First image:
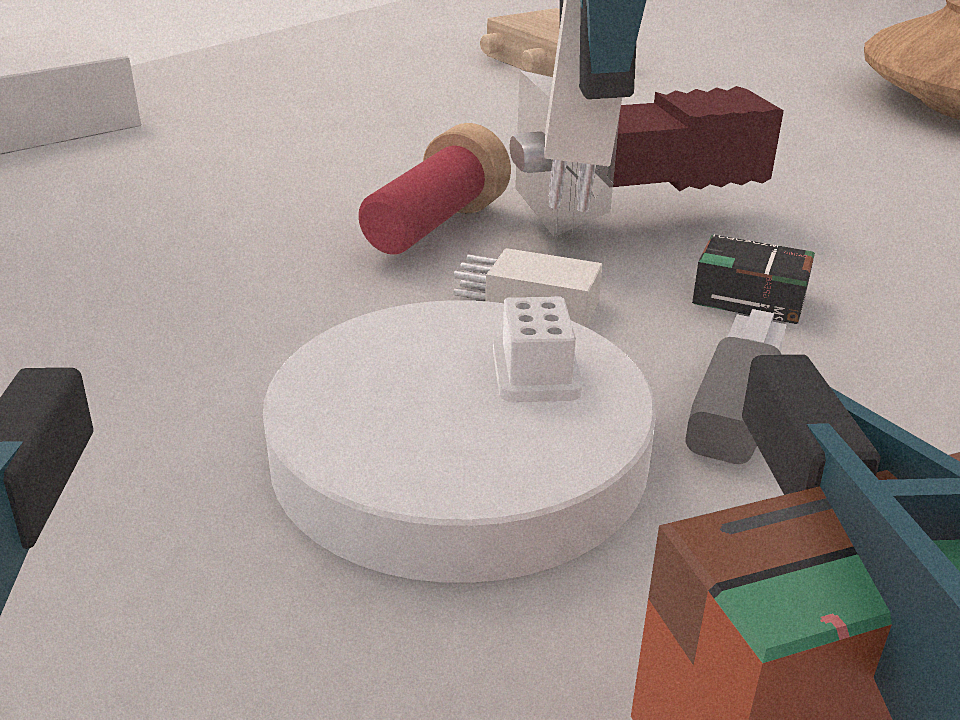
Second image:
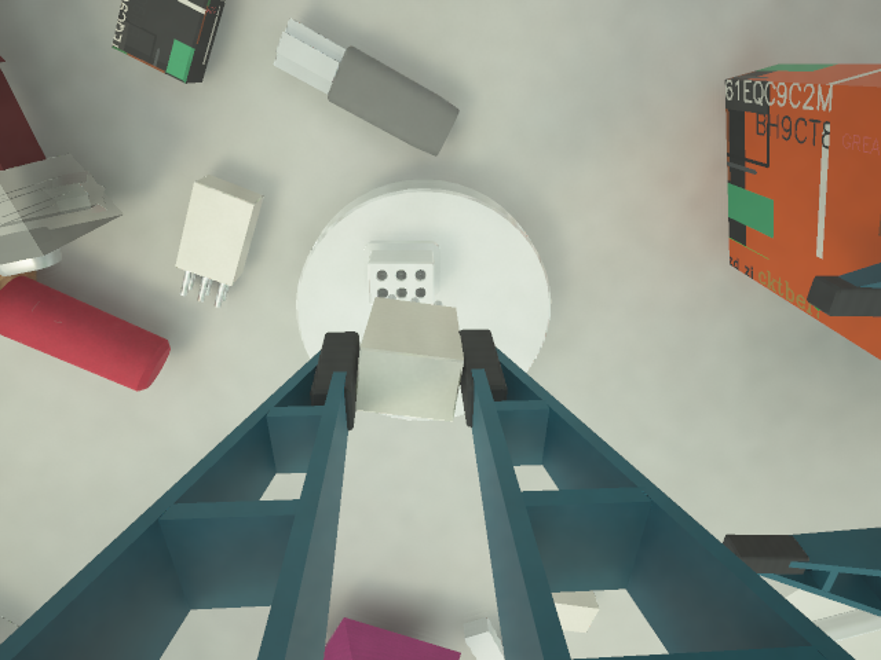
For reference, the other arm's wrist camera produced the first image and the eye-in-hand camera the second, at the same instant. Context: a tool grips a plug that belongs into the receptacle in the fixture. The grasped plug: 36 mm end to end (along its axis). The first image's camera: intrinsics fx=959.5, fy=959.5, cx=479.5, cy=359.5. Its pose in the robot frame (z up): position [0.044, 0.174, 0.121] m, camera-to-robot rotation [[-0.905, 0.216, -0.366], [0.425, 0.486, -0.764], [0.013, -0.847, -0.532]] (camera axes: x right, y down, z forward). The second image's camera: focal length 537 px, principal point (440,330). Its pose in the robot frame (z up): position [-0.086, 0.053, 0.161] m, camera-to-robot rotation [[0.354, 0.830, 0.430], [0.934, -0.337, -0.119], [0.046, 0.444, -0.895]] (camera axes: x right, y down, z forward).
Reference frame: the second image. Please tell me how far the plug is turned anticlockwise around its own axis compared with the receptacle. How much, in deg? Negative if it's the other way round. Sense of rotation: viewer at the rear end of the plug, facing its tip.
-8.0
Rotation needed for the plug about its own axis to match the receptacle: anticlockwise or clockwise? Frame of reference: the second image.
Anticlockwise
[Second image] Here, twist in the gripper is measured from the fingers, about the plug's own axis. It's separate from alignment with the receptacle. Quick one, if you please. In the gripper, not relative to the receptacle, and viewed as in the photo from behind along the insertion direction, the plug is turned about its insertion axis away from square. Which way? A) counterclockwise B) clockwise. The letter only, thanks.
B
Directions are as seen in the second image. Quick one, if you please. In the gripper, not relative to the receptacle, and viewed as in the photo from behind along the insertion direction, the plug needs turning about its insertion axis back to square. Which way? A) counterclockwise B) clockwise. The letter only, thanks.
A
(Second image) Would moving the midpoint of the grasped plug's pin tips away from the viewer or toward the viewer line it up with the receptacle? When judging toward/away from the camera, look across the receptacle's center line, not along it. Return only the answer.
Away
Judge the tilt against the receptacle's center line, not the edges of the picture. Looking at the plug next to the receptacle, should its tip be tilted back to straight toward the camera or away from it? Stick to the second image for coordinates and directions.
Its tip should be tilted back toward the camera.
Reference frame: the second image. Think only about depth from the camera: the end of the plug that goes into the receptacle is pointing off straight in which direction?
Away from the camera
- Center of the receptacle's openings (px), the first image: (538,317)
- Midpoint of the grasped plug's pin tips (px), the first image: (568,198)
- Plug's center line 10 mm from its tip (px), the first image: (576,144)
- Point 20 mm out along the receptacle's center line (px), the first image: (543,223)
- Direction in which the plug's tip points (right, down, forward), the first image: [-0.10, 0.86, 0.50]
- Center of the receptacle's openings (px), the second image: (401,284)
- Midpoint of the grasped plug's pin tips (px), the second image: (413,312)
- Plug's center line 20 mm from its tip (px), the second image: (410,348)
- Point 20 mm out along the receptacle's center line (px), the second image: (400,316)
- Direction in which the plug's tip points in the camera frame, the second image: [-0.02, -0.36, 0.93]
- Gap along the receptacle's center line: 26.4 mm
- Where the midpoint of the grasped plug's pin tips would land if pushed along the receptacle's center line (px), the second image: (413,271)
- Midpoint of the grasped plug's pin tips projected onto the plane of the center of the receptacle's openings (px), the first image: (559,324)
